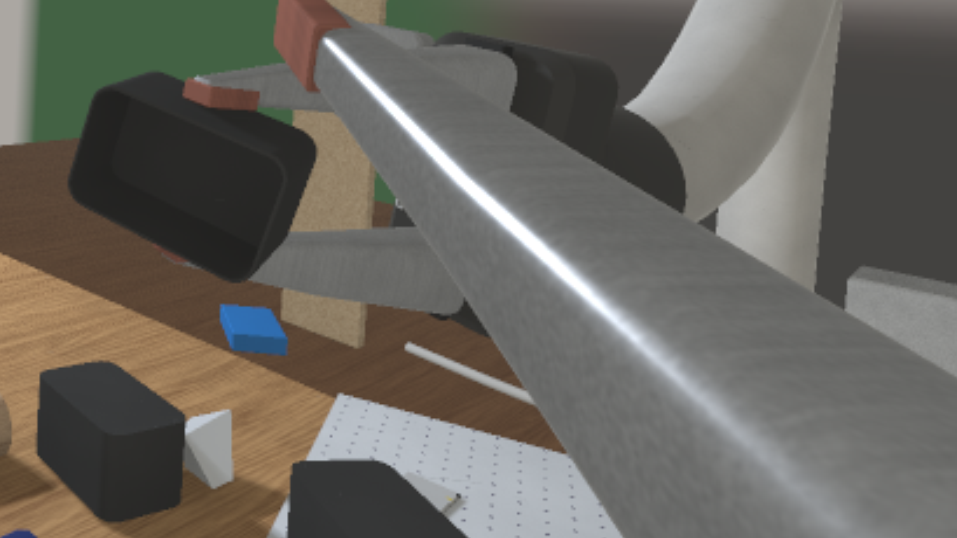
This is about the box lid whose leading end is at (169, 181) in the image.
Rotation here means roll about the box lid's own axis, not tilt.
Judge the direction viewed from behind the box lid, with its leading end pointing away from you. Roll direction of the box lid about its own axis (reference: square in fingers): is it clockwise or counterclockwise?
counterclockwise
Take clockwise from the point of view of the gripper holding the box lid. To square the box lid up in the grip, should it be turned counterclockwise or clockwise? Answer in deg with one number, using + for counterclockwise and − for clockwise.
-8.3
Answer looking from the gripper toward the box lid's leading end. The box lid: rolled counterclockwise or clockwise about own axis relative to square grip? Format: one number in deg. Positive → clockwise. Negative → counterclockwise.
-8.3
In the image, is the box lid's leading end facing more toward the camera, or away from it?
toward
